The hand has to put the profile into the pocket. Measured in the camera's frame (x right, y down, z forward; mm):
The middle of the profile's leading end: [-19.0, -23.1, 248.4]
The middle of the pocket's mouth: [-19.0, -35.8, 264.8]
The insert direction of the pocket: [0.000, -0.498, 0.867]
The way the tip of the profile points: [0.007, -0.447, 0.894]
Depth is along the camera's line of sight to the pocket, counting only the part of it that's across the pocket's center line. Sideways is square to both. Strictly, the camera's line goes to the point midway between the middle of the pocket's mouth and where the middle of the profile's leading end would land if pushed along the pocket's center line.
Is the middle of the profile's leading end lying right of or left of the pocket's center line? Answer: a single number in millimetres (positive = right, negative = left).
0.5

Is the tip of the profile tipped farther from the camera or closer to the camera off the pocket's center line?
farther

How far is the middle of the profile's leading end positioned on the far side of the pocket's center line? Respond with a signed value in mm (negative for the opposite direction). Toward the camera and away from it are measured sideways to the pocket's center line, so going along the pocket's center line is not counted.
2.7

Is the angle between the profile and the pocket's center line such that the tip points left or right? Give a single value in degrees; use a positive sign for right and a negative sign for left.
1
